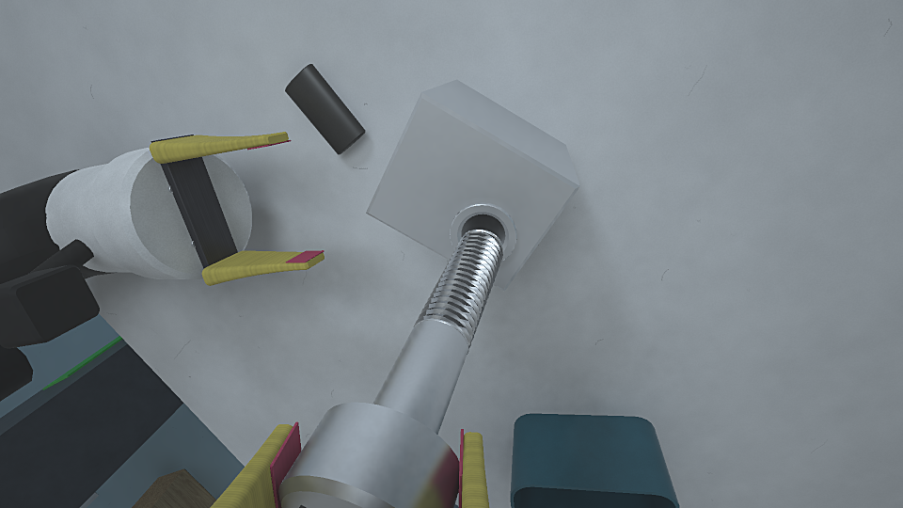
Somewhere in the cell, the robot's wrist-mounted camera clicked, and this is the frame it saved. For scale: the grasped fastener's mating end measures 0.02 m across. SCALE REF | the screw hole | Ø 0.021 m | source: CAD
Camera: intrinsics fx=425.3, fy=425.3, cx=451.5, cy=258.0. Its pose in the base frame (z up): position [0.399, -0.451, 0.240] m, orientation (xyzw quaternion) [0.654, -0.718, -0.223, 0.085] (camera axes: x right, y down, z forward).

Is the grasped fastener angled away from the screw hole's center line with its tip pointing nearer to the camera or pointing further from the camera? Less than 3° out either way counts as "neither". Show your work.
Tip at (481, 247)
50 mm back along its center line: (446, 325)
If it were straight, that would be at (465, 310)
The difference has a component of 21.4 px further from the camera
At about 2.49 px/mm, that's 21.4 / 2.49 = 8.6 mm
Its rear end leans asin(8.6 / 50) = 10° that way, so its tip points nearer to the camera
=> Nearer
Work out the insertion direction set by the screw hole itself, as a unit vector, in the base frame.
[0.00, 0.00, -1.00]
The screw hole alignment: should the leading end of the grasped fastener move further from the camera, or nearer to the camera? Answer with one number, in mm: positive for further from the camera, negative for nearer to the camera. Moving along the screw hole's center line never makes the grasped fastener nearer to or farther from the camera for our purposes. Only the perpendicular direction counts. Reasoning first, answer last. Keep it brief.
Tip at (481, 247), screw hole at (482, 236)
Gap along the axis ≈ 17.8 mm
Pushed straight in, it lands at (486, 232)
Its miss has a component of 5.0 px nearer to the camera
Scale that way ≈ 1.97 px/mm
Offset = 5.0 / 1.97 = 2.5 mm
=> +2.5
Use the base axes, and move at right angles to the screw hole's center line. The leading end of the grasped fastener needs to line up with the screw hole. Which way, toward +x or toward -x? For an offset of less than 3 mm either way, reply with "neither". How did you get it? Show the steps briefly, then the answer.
Move to the right ≈ -0.9 mm, along [-0.34, -0.94, 0.00]
Move further from the camera ≈ 2.5 mm, along [-0.94, 0.34, 0.00]
x: -0.9 × -0.34 + 2.5 × -0.94 = -2.0 mm
=> neither
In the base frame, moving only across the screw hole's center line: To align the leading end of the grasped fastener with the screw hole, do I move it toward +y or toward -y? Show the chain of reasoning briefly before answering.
Move to the right ≈ -0.9 mm, along [-0.34, -0.94, 0.00]
Move further from the camera ≈ 2.5 mm, along [-0.94, 0.34, 0.00]
y: -0.9 × -0.94 + 2.5 × 0.34 = 1.7 mm
=> +y
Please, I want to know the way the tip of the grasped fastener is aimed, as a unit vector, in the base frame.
[0.13, -0.14, -0.98]
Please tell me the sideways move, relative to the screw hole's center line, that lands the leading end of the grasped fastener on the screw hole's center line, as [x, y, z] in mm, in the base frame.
[-2.1, 1.7, 0.0]
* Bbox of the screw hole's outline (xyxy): [460, 215, 505, 256]
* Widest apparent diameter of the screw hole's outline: 44 px
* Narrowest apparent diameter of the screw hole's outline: 41 px
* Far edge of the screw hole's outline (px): (477, 255)
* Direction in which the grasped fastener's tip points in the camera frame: [0.29, -0.55, 0.78]
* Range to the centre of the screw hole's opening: 20.1 cm
